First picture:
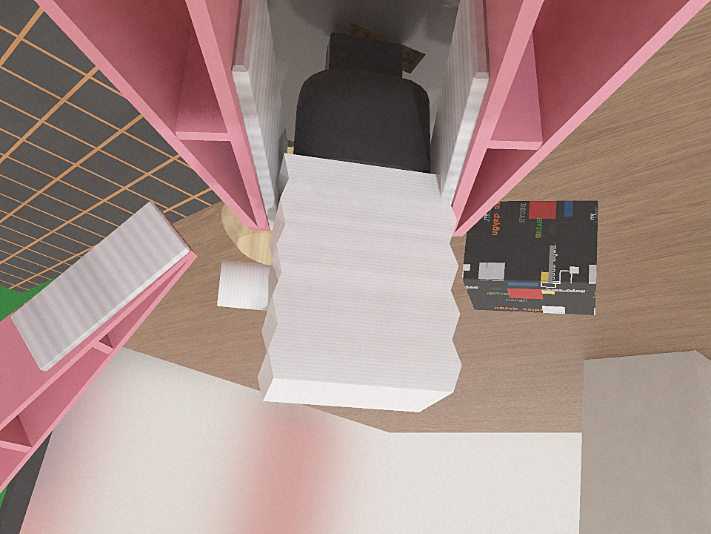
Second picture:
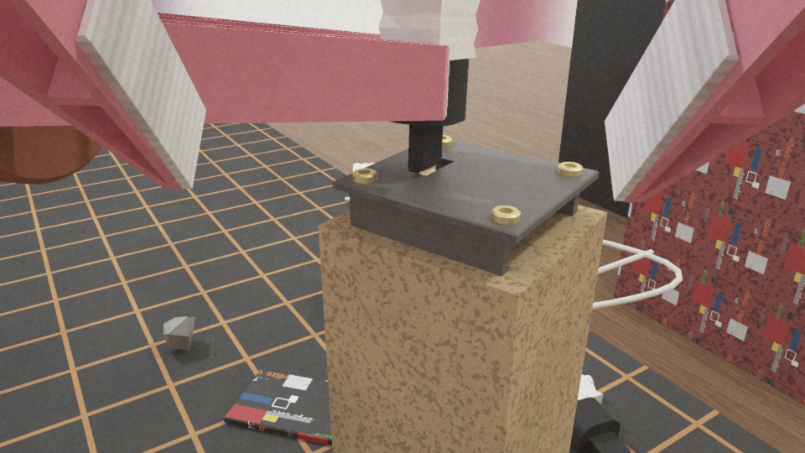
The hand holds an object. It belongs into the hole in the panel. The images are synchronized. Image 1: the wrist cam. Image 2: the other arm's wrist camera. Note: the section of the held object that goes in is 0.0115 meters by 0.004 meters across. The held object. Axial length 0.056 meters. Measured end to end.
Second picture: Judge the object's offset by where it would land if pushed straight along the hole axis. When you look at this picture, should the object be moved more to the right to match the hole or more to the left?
right
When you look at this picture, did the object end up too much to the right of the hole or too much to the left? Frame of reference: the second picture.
left
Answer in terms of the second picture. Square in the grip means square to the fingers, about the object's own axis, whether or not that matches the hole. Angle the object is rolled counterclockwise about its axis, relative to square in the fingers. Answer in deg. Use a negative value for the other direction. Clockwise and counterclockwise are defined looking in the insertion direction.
-12
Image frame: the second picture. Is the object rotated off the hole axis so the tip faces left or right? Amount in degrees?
left, 1°
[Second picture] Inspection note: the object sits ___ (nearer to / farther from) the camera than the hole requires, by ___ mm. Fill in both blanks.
Nearer to, 2.5 mm
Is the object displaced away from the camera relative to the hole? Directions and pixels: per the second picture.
No
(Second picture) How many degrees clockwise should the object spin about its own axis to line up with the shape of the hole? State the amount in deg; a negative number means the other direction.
10
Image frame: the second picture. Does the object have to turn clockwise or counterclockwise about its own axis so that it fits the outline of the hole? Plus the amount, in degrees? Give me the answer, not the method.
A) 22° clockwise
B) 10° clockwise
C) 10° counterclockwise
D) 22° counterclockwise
B
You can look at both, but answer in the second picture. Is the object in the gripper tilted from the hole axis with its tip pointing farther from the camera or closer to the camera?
closer
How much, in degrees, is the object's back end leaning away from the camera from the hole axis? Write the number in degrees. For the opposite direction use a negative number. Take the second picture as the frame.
7
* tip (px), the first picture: [364, 46]
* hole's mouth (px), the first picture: [381, 49]
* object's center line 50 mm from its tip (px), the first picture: [354, 351]
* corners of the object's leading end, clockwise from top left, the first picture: [332, 32], [400, 44], [394, 60], [328, 48]
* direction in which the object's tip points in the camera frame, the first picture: [0.03, -0.92, 0.38]
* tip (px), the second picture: [425, 166]
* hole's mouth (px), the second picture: [431, 165]
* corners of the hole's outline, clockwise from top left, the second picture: [407, 170], [436, 156], [454, 161], [426, 175]
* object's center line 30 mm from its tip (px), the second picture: [430, 41]
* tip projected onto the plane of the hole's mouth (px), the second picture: [425, 169]
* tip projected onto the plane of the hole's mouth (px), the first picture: [364, 42]
